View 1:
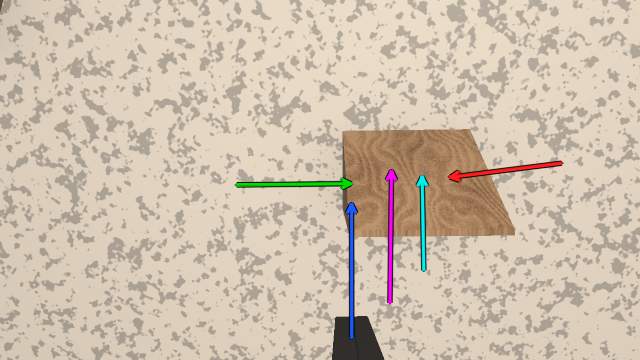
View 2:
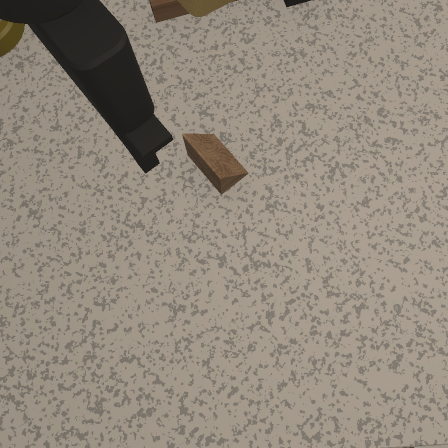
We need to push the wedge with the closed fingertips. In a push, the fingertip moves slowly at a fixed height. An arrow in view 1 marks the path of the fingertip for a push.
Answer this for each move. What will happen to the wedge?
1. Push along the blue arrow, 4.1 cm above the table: It slides, and turns clockwise by about 25° (seen from above).
